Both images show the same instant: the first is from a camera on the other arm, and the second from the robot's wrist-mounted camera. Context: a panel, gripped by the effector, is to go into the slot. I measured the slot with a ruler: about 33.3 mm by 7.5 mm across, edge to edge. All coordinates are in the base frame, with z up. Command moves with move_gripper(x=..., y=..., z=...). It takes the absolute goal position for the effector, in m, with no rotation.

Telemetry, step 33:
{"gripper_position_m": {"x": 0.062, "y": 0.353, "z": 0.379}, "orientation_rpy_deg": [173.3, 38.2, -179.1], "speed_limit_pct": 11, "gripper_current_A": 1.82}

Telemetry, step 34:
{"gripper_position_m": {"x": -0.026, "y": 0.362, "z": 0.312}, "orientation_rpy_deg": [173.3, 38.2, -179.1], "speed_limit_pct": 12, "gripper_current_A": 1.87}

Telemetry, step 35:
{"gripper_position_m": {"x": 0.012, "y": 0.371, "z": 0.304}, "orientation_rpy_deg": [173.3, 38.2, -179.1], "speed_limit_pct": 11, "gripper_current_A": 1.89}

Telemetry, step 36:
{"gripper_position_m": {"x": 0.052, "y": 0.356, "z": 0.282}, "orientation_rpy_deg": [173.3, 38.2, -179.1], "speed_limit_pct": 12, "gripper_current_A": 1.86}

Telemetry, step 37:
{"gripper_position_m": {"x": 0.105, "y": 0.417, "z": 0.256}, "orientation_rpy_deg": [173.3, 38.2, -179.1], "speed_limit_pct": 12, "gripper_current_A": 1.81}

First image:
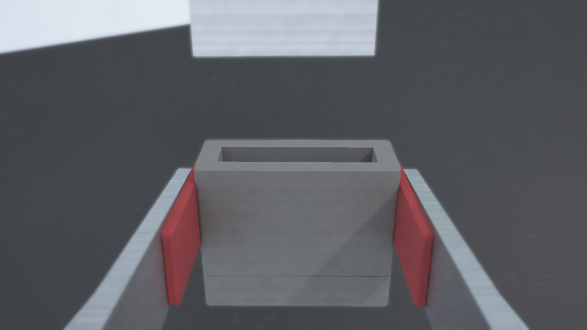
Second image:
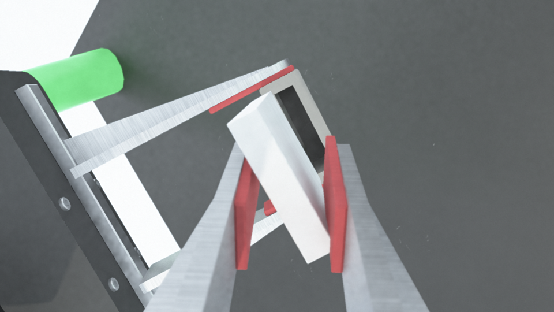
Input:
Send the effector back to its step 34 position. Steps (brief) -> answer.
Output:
Now at {"x": 0.105, "y": 0.417, "z": 0.256}
Move by {"x": -0.131, "y": -0.055, "z": 0.056}
x: 0.105 - 0.131 = -0.026
y: 0.417 - 0.055 = 0.362
z: 0.256 + 0.056 = 0.312
Answer: move_gripper(x=-0.026, y=0.362, z=0.312)
